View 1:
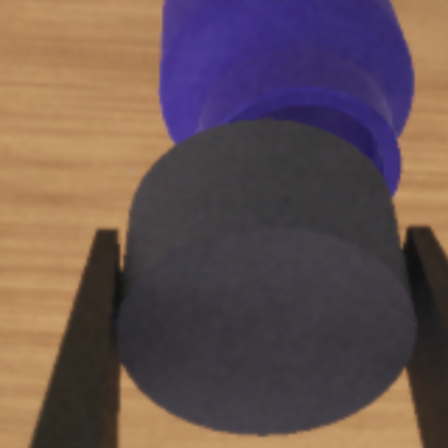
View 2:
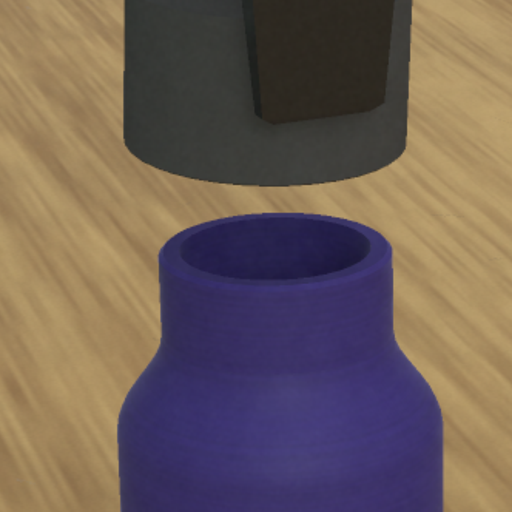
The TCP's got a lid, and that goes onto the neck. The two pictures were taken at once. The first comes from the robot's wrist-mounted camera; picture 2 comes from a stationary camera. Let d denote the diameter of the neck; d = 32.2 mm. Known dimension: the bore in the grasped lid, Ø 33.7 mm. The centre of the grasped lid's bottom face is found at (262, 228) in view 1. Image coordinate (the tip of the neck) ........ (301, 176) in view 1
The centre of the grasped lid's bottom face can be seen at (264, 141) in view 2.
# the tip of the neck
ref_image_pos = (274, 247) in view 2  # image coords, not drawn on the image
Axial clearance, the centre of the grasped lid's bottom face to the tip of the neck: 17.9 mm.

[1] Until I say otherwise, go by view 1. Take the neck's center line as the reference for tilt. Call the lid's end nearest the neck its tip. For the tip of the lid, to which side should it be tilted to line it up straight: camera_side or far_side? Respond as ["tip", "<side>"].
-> ["tip", "far_side"]

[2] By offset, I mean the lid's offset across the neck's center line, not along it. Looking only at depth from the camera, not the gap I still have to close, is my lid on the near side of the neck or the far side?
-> It's on the near side.

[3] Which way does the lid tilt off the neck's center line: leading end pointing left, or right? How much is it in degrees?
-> 2.3° right
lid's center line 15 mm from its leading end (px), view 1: (264, 303)
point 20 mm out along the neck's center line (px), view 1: (313, 258)
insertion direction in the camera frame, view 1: [-0.05, -0.52, 0.85]
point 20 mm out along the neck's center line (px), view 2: (271, 108)
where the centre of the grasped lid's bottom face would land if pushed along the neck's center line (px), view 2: (267, 267)
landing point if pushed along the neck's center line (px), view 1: (255, 157)

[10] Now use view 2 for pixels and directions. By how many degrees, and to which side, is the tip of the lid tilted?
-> 2.6° to the left

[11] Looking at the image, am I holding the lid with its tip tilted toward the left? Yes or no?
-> Yes
